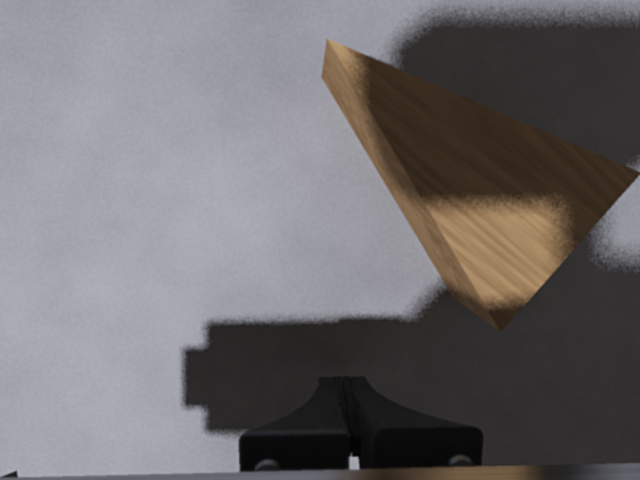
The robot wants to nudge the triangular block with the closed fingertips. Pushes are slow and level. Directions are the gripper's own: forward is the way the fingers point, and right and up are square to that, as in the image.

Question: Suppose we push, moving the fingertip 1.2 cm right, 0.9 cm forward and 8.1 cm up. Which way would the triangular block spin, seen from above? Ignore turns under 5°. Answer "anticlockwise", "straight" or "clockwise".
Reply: clockwise

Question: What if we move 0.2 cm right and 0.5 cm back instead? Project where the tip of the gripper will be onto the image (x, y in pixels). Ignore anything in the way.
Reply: (351, 392)

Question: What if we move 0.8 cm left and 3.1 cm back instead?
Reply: (316, 452)
